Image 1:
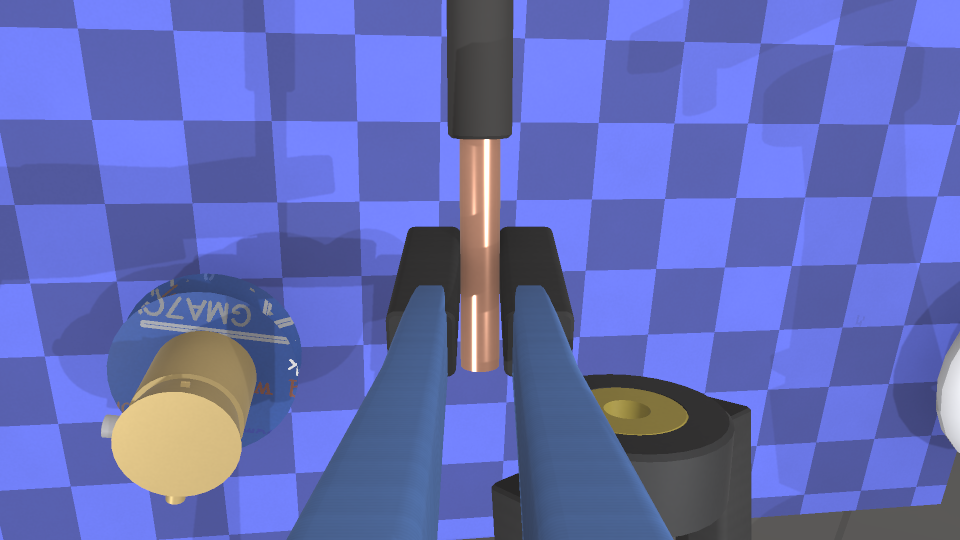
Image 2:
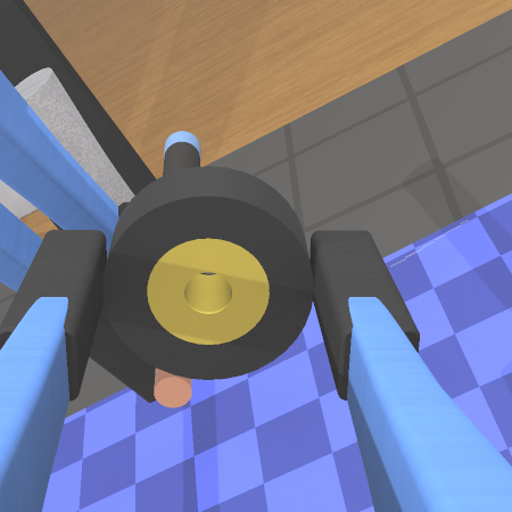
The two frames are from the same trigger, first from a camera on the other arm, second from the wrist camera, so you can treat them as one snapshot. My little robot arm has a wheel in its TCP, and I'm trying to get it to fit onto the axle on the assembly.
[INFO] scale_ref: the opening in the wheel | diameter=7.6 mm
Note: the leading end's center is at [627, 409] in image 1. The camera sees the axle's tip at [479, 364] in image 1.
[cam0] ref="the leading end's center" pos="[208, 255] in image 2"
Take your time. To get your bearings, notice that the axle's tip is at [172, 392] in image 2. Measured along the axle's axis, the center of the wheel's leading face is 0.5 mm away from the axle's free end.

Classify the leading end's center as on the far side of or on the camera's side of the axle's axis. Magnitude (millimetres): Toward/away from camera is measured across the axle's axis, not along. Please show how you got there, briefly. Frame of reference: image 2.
Image 2: leading end at [208, 255], axle at [172, 392]
Image 1: leading end at [627, 409], axle at [479, 364]
Let g be the gap along the axis, d the offset away from image 2's camera, and s the offset to the right in image 2
s ≈ 6.2 mm
In image 2 it looks -23.4 mm out along the axis: 0.6 g + 0.8 d - 0.02 s = -23.4
In image 1 it looks 7.2 mm out along the axis: 0.93 g - 0.28 d - 0.24 s = 7.2
Solving: g = 0.5 mm, d = -29.5 mm
Answer: Camera's side, 29.5 mm
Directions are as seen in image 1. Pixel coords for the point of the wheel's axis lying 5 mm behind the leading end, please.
[625, 437]
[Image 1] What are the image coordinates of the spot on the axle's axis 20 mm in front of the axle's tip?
[479, 462]
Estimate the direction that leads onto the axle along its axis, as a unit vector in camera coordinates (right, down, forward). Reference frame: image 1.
[0.00, -0.97, -0.25]
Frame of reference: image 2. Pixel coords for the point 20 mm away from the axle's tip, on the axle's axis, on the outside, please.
[170, 464]
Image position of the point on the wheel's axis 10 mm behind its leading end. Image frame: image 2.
[208, 284]
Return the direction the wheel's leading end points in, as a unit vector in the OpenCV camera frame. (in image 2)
[0.00, -0.48, 0.88]
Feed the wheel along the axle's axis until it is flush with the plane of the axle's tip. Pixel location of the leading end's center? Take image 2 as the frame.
[208, 254]
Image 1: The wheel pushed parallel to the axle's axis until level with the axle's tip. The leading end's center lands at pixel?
[627, 406]
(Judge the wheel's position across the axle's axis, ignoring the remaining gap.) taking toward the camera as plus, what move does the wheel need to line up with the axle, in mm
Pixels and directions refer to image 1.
-15.9 mm
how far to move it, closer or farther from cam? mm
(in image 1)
farther, 15.9 mm
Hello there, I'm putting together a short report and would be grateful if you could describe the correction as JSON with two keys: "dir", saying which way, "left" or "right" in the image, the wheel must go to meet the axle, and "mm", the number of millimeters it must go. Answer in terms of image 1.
{"dir": "left", "mm": 25.6}
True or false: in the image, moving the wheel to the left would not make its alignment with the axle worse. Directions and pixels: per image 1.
True
